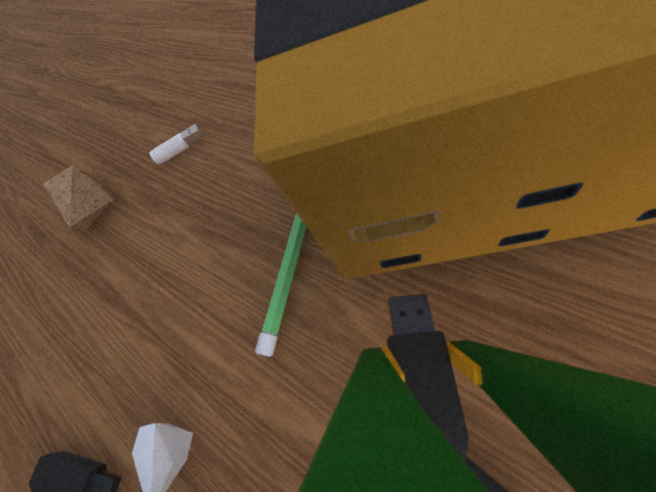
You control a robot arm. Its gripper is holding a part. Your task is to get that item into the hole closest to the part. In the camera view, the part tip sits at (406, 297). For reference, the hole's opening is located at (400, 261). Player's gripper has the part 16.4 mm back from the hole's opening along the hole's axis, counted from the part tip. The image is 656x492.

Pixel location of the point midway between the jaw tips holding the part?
(414, 350)
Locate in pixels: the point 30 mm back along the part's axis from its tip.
(426, 400)
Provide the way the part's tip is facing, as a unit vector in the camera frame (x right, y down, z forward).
[-0.08, -0.90, 0.44]
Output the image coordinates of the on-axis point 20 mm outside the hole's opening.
(411, 314)
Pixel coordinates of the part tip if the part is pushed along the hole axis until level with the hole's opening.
(397, 252)
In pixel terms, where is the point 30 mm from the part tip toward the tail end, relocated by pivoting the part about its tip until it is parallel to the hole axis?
(427, 400)
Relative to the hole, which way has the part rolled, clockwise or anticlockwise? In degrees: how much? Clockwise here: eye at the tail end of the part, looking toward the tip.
clockwise, 14.0 degrees
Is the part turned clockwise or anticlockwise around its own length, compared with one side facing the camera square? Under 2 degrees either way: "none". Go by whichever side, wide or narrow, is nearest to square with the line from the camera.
clockwise
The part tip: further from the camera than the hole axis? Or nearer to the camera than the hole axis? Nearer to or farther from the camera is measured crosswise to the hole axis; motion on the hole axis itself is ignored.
nearer
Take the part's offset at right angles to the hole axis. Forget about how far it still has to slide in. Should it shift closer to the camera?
No
